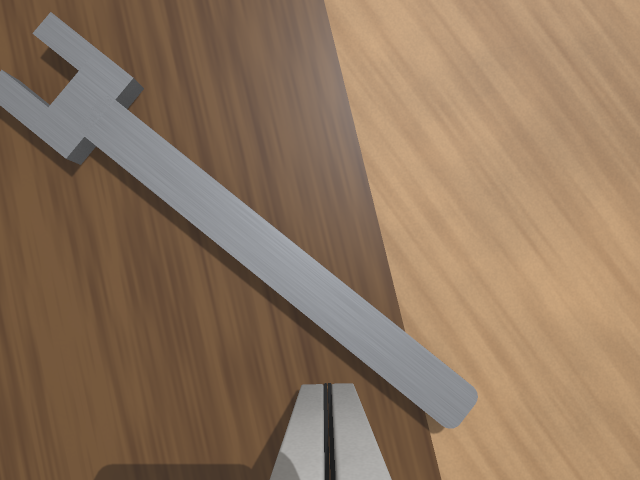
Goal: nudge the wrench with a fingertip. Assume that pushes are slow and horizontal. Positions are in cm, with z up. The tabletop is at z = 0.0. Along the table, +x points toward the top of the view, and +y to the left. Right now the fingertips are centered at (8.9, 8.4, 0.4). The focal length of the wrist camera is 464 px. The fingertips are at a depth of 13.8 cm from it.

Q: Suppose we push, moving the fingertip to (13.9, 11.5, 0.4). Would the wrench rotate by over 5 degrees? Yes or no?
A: Yes

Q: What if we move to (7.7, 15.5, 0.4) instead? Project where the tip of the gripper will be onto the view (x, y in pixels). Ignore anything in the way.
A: (87, 431)

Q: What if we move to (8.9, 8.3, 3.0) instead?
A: (333, 419)

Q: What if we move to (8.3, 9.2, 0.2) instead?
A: (302, 408)
